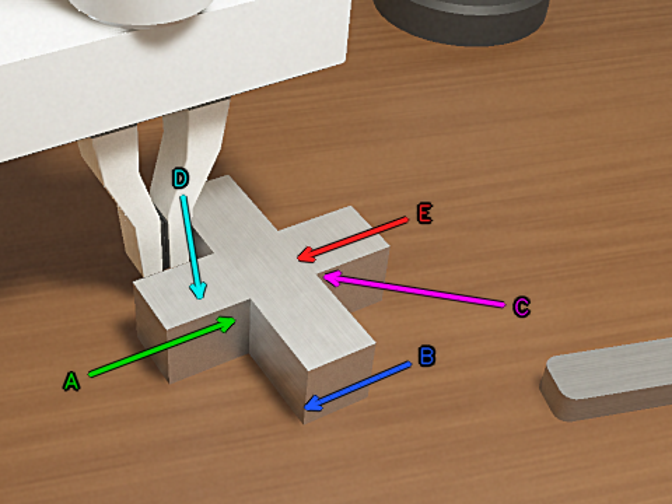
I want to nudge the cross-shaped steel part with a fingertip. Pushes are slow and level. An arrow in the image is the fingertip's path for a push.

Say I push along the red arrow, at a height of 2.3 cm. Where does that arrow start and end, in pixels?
From [405, 219] to [300, 258]

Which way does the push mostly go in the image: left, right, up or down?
left

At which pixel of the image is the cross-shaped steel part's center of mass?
[263, 291]

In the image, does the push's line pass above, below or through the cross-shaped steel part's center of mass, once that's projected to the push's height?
Through it

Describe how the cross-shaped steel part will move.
It slides along with almost no turn.
